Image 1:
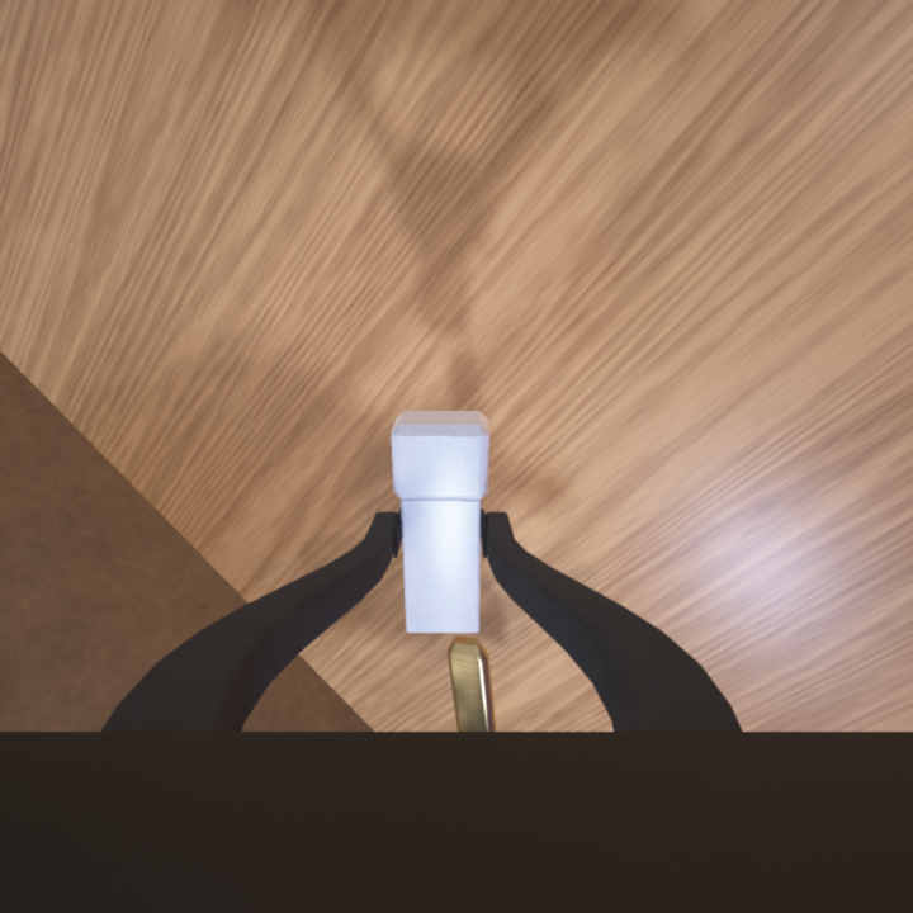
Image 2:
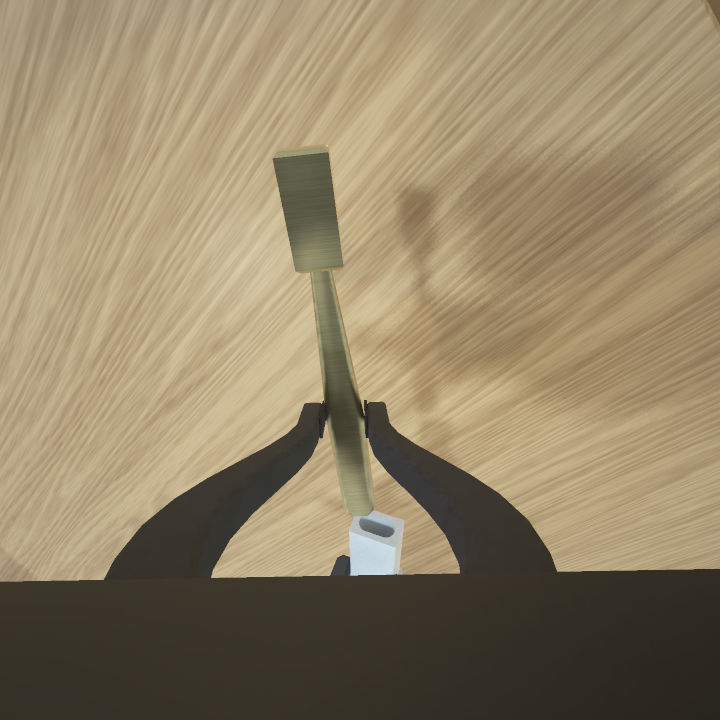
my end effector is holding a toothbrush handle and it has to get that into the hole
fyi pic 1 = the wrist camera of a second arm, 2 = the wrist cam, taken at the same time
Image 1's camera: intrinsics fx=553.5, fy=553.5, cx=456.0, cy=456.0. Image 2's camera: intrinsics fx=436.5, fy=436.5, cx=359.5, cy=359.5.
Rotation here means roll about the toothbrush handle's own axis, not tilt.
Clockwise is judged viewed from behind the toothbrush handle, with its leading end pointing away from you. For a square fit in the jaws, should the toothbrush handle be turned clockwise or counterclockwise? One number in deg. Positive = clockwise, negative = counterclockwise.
0
